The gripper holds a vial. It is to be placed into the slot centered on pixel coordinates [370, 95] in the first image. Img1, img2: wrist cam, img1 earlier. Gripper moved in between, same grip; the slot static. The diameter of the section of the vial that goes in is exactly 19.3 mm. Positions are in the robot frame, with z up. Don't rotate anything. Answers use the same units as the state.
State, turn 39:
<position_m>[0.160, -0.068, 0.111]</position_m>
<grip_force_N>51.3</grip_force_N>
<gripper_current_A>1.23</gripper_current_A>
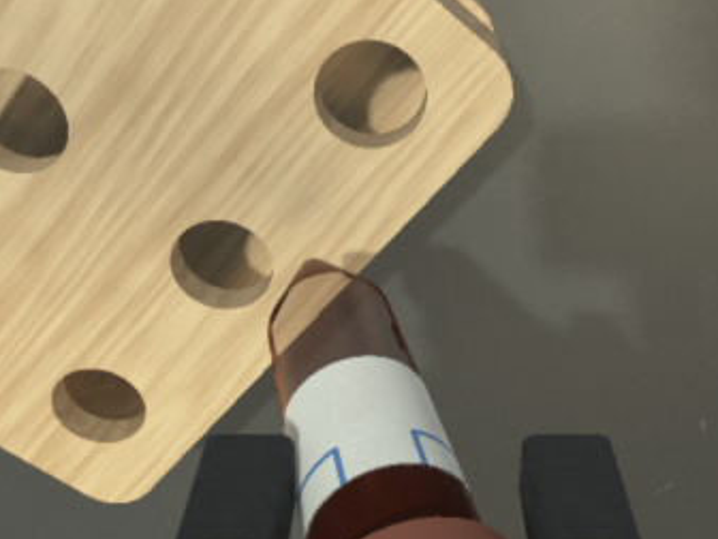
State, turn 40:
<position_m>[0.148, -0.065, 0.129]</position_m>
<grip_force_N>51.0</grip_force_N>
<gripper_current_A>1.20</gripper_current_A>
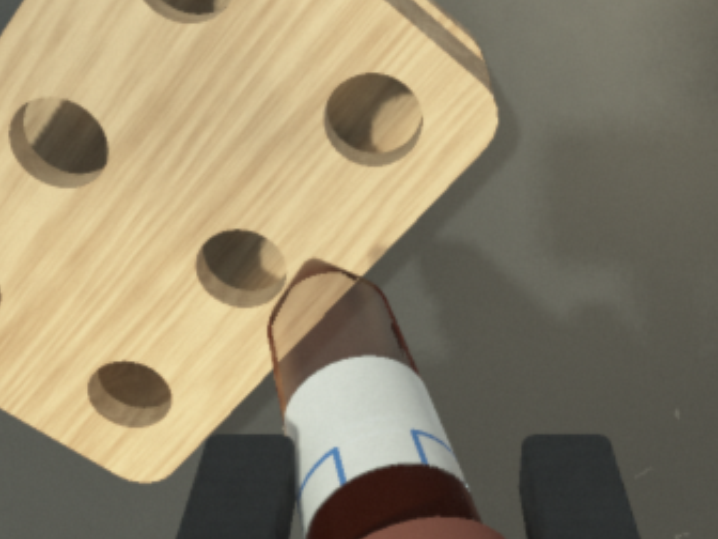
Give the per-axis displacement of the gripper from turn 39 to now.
[-0.012, 0.003, 0.018]
